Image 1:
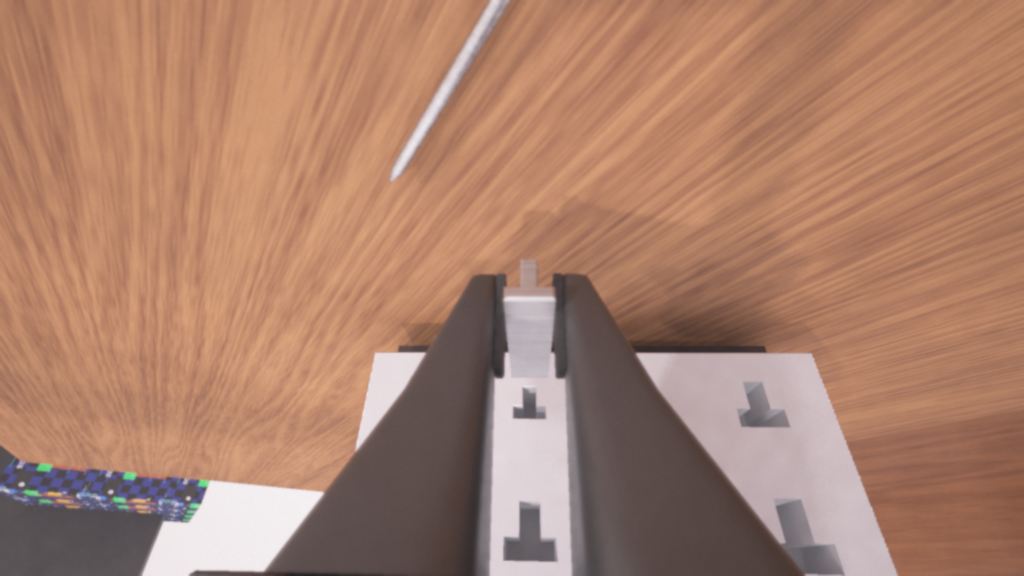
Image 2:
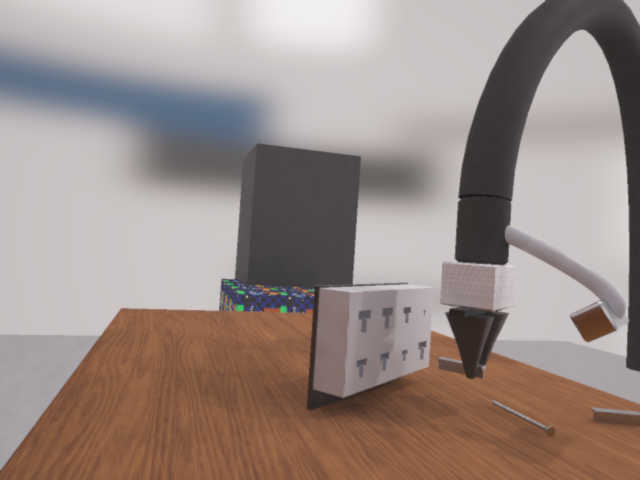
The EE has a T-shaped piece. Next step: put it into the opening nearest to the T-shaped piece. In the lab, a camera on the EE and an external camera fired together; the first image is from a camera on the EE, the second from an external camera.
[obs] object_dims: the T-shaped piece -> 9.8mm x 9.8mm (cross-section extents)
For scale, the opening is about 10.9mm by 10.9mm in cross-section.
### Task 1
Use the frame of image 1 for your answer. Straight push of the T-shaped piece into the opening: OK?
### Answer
Yes. It's lined up and straight, so guide it straight in.
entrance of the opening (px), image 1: [529, 402]
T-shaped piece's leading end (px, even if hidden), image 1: [529, 361]
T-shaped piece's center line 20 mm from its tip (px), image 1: [529, 326]
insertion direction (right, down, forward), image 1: [0.04, 0.55, 0.84]
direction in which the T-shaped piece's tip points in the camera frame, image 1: [0.04, 0.55, 0.84]
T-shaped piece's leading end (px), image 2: [439, 363]
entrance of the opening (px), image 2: [404, 356]
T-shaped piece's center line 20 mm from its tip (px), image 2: [461, 367]
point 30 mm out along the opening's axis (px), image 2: [435, 362]
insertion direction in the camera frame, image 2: [-0.80, -0.04, 0.60]
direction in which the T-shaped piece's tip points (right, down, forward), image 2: [-0.80, -0.04, 0.60]
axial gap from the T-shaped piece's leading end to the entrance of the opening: 33.7 mm
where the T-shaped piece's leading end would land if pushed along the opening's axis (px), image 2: [404, 356]
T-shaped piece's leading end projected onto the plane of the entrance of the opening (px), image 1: [529, 402]
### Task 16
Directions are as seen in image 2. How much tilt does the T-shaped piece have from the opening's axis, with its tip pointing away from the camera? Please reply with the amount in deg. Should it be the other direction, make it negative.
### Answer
0
